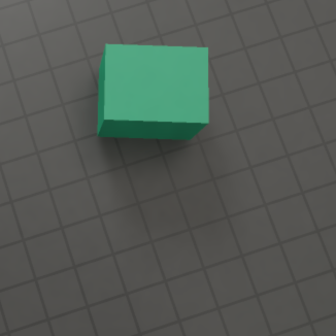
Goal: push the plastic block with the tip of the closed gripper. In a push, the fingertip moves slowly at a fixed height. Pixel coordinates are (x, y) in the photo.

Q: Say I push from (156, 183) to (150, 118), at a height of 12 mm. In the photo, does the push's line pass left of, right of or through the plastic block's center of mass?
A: Through it

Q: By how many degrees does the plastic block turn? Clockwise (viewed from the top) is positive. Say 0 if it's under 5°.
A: 0
